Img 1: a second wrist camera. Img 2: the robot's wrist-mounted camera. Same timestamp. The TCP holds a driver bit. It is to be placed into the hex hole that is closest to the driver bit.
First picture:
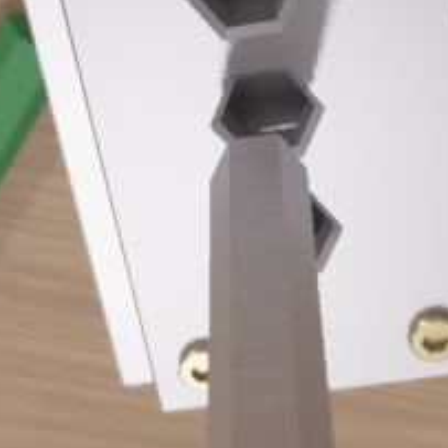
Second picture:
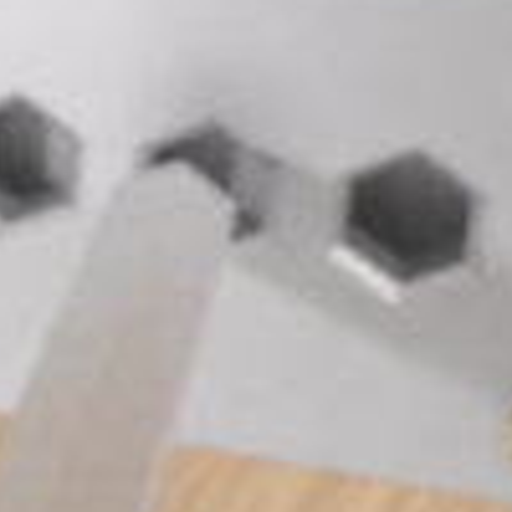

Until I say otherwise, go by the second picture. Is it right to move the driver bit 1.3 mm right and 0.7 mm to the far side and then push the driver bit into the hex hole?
Not yet. Twist the driver bit 3° counterclockwise, as seen from its tail end. Then make that move, and guide it straight in.
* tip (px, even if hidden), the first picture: [258, 171]
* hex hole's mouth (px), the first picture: [267, 117]
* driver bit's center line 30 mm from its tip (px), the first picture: [266, 371]
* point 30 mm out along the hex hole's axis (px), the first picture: [269, 296]
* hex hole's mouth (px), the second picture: [204, 196]
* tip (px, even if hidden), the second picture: [171, 221]
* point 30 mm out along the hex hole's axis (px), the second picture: [135, 388]
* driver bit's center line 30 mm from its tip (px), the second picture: [90, 440]
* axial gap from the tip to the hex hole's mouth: 7.8 mm
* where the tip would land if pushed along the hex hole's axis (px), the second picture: [187, 179]
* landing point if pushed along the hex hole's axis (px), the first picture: [258, 130]

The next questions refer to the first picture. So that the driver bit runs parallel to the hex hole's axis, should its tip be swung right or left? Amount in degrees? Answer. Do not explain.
right, 1°
